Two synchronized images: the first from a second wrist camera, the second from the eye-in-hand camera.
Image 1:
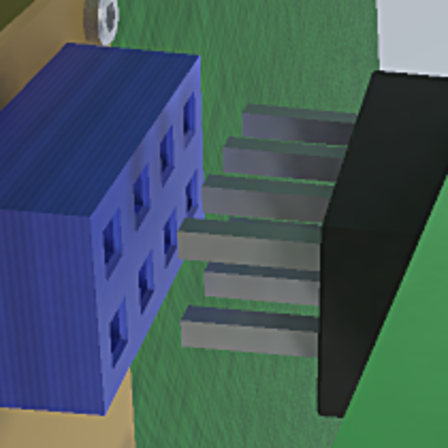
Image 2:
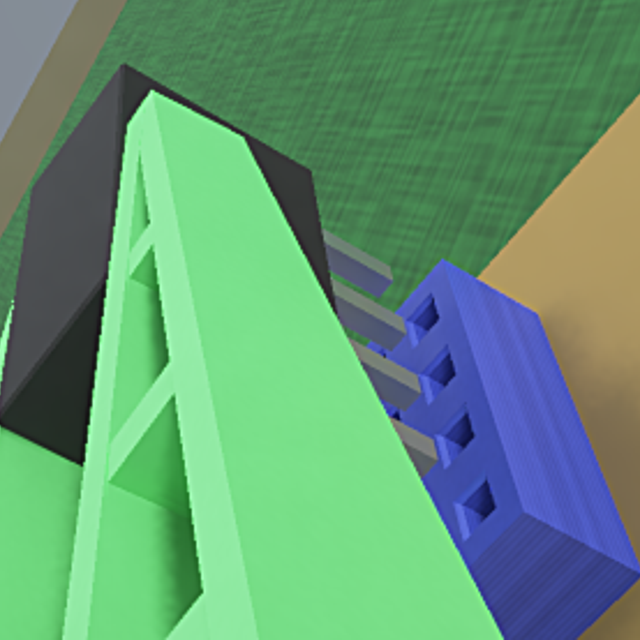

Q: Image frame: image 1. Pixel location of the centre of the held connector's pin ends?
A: (216, 214)

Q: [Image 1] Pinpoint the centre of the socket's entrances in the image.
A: (157, 218)

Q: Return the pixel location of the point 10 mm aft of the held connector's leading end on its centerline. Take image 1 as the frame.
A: (331, 225)

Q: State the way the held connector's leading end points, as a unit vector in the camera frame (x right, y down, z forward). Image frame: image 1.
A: [-0.99, -0.09, -0.05]

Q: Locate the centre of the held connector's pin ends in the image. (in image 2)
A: (377, 392)

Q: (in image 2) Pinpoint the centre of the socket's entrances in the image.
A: (419, 433)

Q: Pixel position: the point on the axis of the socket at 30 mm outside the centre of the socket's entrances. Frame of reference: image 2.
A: (143, 285)

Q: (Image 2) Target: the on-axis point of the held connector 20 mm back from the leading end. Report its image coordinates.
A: (196, 294)

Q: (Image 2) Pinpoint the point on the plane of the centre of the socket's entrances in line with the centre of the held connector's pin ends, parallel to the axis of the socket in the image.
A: (417, 413)

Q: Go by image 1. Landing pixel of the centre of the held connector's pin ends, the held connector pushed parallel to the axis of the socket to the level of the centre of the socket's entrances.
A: (164, 209)

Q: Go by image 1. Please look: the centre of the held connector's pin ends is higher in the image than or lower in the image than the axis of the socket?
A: higher

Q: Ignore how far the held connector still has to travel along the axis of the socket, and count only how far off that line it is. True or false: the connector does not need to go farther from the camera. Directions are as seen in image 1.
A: True

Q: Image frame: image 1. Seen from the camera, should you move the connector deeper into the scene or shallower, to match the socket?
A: Shallower

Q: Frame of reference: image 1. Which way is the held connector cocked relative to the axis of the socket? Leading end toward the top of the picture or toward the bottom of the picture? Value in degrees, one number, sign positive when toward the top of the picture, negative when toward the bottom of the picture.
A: 0.0
